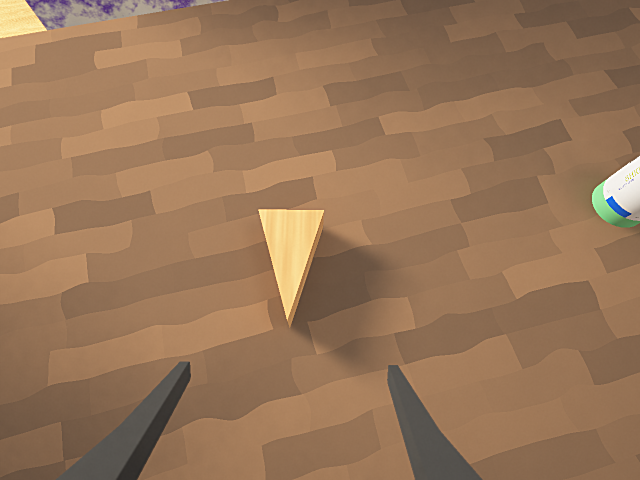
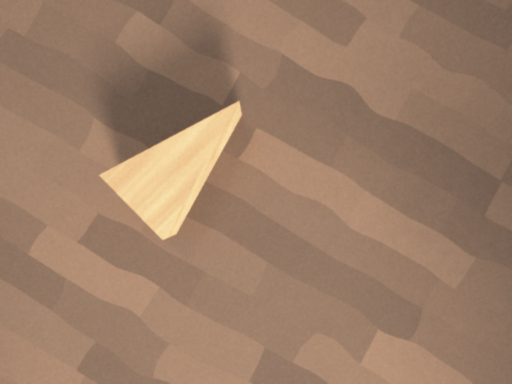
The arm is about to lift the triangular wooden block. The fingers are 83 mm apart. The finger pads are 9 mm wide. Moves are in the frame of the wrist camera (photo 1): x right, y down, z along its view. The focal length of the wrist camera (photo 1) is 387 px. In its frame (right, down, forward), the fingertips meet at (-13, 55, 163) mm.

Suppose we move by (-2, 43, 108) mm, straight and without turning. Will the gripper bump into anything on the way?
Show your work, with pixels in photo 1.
Path of the gripper's tip: (289, 370) to (298, 379)
Height above the table: 139 mm to 23 mm
Nothing is in the way.
Answer: No
